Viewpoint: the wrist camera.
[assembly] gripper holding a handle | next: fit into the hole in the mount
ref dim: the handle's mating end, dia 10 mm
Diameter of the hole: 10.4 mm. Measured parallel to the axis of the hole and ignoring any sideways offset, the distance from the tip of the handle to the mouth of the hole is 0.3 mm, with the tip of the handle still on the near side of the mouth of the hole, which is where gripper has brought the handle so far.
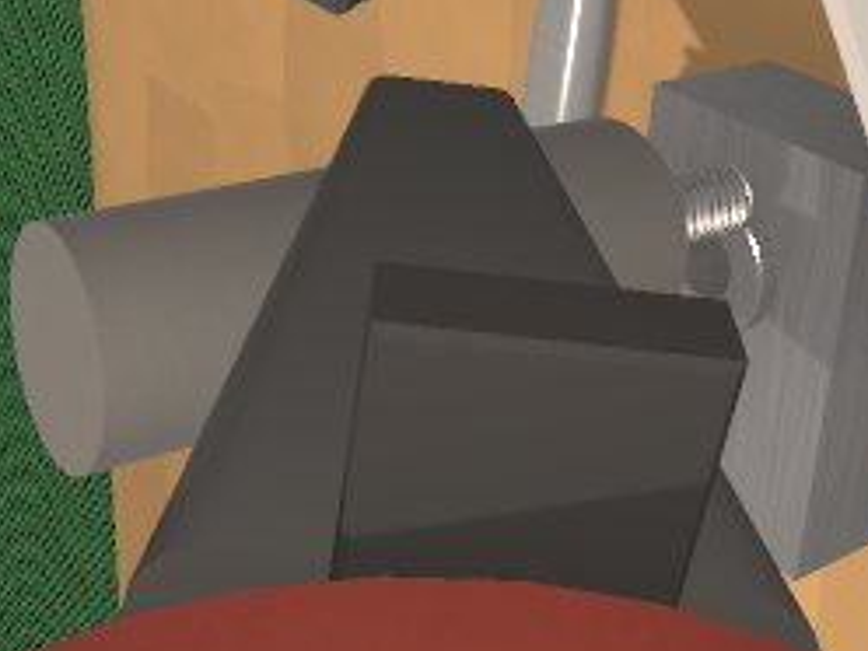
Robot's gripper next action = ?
Move the handle 8 mm toward the bottom of the picture and 9 mm to the far side. Then guide it straight in.
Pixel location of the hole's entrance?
(703, 262)
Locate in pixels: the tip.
(727, 197)
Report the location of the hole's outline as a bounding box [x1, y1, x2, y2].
[676, 226, 730, 298]
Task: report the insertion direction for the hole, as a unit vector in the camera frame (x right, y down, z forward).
[0.82, -0.15, 0.55]
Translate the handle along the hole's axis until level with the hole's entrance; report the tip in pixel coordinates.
(729, 196)
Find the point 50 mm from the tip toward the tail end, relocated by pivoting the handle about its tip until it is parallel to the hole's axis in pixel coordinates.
(425, 279)
